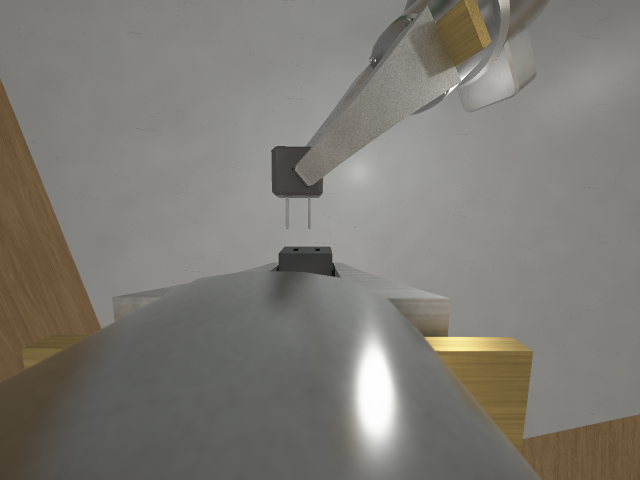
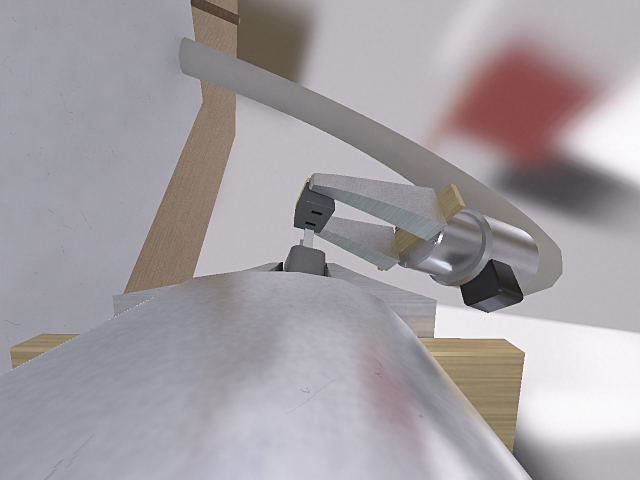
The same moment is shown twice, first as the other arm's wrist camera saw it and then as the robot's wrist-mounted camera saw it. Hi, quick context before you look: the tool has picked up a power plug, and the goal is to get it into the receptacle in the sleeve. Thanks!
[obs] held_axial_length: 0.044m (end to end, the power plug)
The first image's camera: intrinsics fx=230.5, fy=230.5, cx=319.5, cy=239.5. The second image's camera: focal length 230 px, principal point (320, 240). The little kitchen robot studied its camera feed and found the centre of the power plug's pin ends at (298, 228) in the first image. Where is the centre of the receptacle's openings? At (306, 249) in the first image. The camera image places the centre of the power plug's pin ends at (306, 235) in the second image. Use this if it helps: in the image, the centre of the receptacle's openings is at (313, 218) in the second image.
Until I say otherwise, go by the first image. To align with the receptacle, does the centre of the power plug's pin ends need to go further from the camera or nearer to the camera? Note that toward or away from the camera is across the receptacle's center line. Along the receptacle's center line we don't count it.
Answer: nearer
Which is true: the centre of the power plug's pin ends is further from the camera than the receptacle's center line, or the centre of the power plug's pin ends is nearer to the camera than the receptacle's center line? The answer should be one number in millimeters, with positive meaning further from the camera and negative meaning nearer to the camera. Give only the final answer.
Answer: 3
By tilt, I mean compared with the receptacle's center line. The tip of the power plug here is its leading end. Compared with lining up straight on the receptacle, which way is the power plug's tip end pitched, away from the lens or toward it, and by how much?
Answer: Toward the lens, 3°
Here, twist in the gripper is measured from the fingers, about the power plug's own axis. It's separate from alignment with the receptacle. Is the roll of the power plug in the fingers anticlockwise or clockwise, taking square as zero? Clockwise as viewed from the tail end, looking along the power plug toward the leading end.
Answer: clockwise
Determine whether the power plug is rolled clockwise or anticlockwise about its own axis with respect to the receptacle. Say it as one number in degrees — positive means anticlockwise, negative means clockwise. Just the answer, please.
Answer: 3
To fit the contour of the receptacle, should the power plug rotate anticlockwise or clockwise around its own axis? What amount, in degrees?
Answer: 3° clockwise
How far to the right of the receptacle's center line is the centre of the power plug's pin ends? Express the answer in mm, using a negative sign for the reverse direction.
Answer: -5
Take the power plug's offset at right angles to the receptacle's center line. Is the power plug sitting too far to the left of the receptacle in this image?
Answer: Yes
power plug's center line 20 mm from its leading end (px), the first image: (298, 194)
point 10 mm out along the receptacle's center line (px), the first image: (306, 232)
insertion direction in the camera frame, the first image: [0.00, 0.99, 0.15]
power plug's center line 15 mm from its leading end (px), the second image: (304, 253)
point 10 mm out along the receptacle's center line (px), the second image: (313, 229)
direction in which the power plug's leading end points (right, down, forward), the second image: [0.05, -0.79, 0.60]
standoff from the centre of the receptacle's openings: 12 mm
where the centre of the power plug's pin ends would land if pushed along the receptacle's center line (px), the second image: (307, 221)
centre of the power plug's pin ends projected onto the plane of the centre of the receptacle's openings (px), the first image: (298, 248)
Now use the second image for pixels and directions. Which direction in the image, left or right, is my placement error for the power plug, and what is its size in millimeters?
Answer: Left, 4 mm
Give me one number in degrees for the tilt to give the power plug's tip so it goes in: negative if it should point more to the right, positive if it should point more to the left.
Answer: +3°
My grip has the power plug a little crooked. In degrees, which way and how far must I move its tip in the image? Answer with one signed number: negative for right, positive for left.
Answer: 3°
